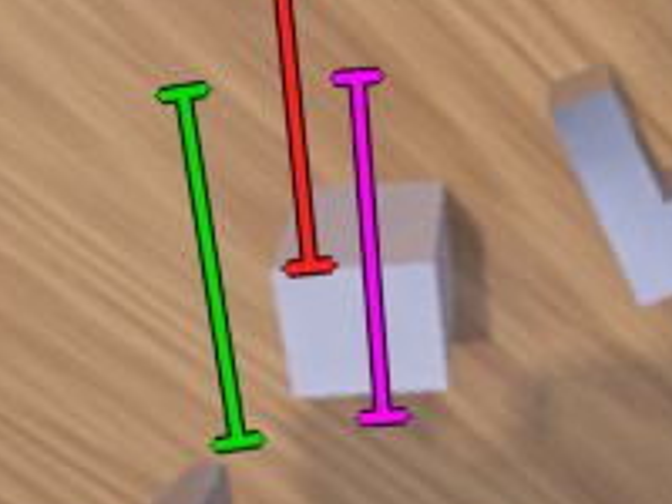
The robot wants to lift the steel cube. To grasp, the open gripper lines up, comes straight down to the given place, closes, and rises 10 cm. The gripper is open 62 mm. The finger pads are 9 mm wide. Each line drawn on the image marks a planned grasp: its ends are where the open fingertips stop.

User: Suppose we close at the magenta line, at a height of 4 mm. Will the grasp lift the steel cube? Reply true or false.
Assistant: true
